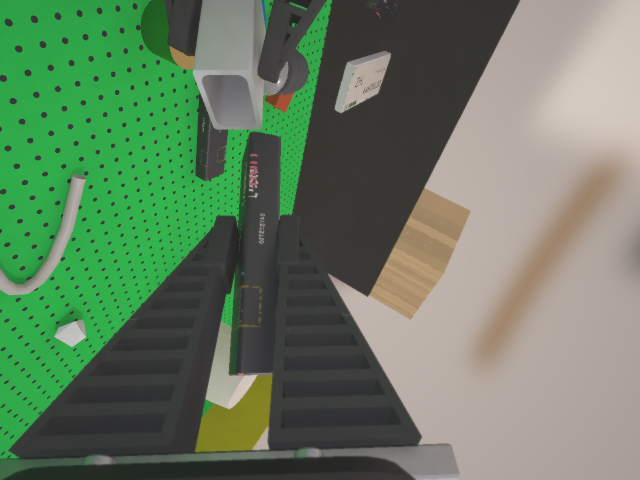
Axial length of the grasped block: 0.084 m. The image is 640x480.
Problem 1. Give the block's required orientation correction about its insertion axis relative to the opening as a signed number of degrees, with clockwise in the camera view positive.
-18°
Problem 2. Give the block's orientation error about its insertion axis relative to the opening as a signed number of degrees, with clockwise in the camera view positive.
18°
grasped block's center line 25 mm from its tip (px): (258, 206)
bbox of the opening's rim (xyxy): [201, 74, 255, 126]
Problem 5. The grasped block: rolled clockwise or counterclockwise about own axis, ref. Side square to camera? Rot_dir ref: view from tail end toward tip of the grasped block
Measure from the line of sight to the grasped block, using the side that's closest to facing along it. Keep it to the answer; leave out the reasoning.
clockwise
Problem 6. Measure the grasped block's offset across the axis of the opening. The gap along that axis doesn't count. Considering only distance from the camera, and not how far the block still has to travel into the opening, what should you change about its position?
Move it closer to the camera
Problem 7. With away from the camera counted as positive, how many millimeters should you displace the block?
-17.1 mm
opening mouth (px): (230, 102)
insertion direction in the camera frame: [-0.02, -0.93, 0.36]
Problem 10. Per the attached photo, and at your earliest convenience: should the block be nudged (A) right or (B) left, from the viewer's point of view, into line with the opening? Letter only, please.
B
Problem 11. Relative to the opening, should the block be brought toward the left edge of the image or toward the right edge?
It should be brought toward the left edge.
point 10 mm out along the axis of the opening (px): (228, 126)
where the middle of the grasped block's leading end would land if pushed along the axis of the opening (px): (261, 136)
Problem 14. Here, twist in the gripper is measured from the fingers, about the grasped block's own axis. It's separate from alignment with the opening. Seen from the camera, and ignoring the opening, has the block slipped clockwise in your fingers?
Yes
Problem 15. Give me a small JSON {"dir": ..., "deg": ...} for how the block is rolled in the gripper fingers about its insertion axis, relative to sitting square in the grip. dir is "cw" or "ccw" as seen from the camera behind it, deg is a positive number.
{"dir": "cw", "deg": 18}
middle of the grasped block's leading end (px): (260, 149)
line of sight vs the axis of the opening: 49°
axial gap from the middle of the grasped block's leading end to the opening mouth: 6.1 mm
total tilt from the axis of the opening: 0°
